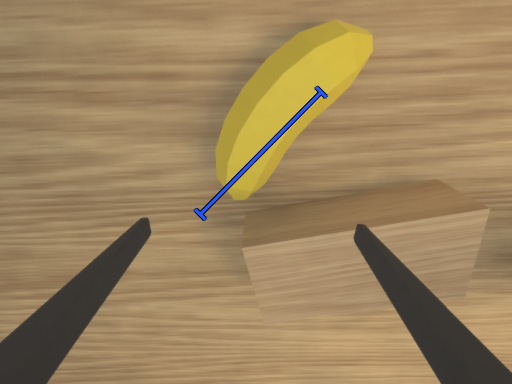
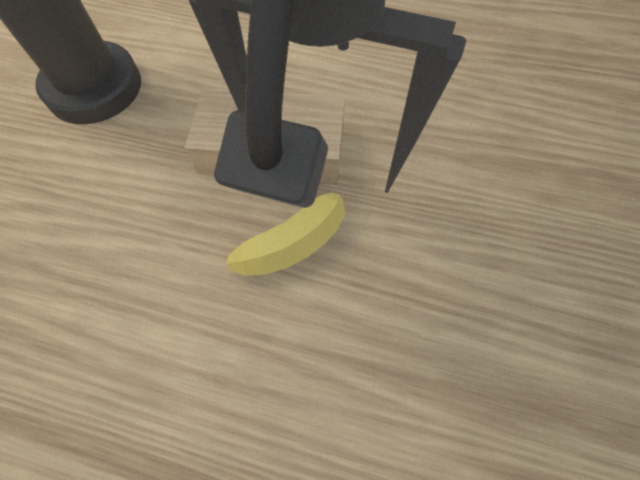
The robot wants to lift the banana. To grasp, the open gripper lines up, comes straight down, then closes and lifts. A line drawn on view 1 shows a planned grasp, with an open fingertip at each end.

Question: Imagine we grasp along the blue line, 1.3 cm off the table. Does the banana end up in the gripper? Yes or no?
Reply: No
